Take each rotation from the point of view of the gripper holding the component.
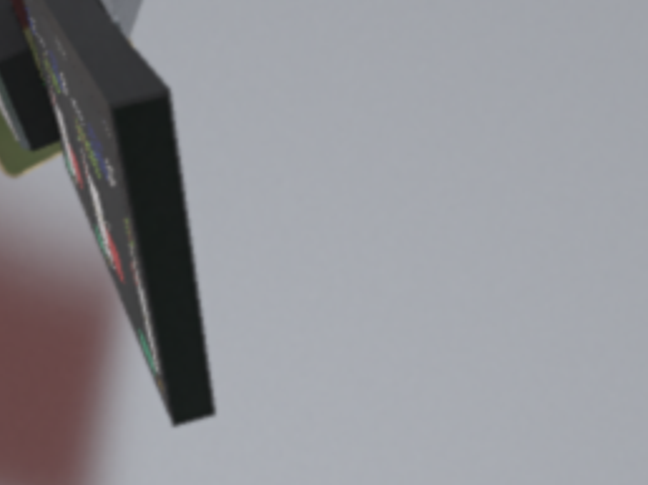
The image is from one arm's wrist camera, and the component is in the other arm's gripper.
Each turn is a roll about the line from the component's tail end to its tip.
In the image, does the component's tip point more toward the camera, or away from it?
Toward
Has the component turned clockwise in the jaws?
No
